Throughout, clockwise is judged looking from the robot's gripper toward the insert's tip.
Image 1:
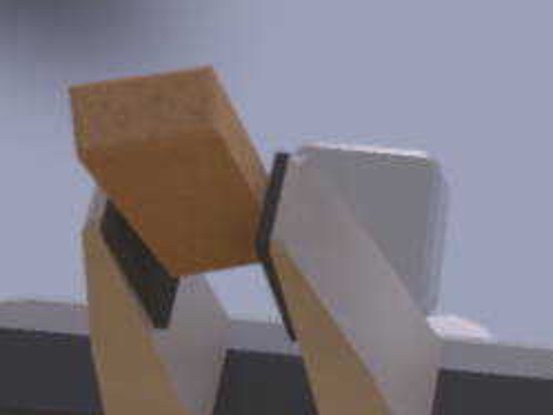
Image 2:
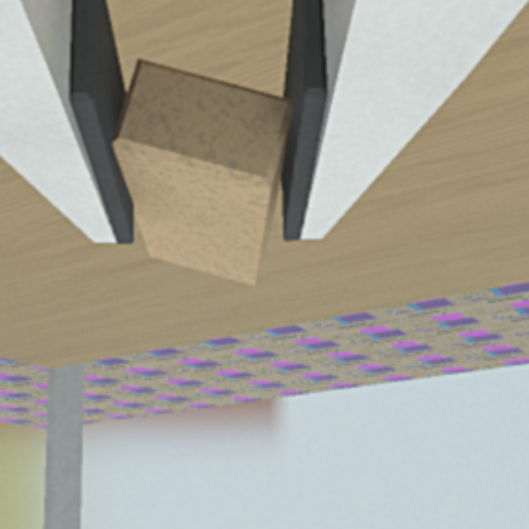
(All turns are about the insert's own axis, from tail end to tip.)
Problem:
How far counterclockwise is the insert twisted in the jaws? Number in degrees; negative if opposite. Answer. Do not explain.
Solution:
-17
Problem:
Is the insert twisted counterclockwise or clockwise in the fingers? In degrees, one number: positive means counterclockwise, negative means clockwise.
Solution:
-17
